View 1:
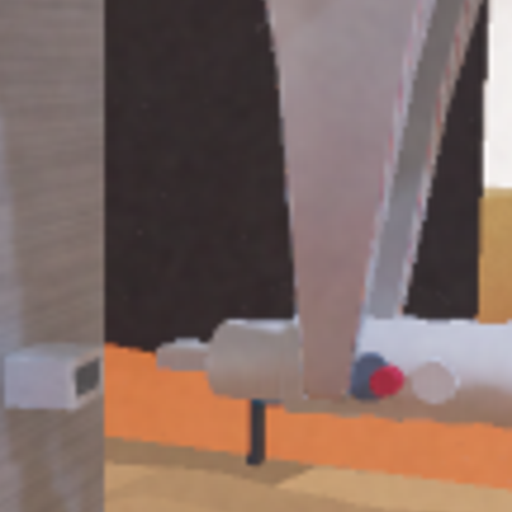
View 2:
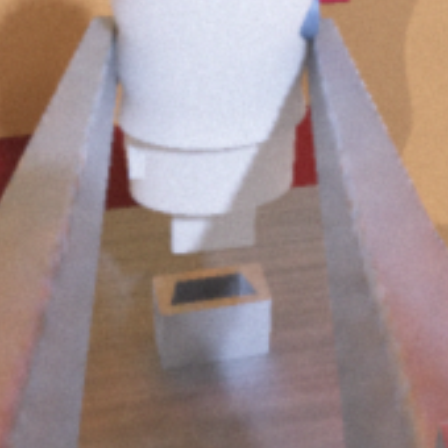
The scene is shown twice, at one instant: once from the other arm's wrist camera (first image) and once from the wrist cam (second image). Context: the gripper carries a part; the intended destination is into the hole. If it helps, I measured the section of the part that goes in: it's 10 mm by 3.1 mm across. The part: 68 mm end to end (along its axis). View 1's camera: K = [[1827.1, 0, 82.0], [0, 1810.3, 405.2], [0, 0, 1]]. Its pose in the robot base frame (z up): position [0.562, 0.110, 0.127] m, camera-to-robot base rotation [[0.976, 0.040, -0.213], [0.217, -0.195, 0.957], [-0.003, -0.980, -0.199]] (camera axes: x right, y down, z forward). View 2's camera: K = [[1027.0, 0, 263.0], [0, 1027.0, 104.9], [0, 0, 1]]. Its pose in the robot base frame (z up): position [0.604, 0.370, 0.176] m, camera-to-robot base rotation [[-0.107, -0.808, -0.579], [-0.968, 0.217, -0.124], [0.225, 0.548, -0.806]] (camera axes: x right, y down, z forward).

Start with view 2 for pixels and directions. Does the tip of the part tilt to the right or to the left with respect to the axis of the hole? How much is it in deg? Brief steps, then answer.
Tip at (211, 241)
30 mm back along its center line: (212, 28)
If it were straight, that would be at (212, 28)
The difference has a component of 0.0 px to the left
At about 9.38 px/mm, that's 0.0 / 9.38 = 0.0 mm
Its rear end leans asin(0.0 / 30) = 0° that way
Answer: 0°
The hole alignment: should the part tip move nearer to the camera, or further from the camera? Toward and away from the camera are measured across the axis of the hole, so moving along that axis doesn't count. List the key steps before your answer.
View 2: tip at (211, 241), hole at (211, 288)
View 1: tip at (165, 354), hole at (87, 377)
Let g be the gap along the axis, d the offset away from view 2's camera, and s the offset to the right in view 2
s ≈ 0.0 mm
In view 2 it looks 5.6 mm out along the axis: 0.72 g + 0.69 d = 5.6
In view 1 it looks -4.0 mm across the axis (down is positive): 1.0 d + 0.01 s = -4.0
Solving: g = 11.6 mm, d = -4.0 mm
Answer: further
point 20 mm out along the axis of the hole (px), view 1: (219, 386)
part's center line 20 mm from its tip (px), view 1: (302, 363)
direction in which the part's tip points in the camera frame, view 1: [-0.94, -0.07, 0.35]
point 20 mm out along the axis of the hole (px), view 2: (211, 168)
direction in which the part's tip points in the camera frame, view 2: [-0.03, 0.83, 0.56]
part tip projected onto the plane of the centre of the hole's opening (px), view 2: (211, 310)
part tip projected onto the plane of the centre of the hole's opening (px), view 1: (88, 350)
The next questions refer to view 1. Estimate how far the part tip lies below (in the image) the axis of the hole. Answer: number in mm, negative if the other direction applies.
-4.0
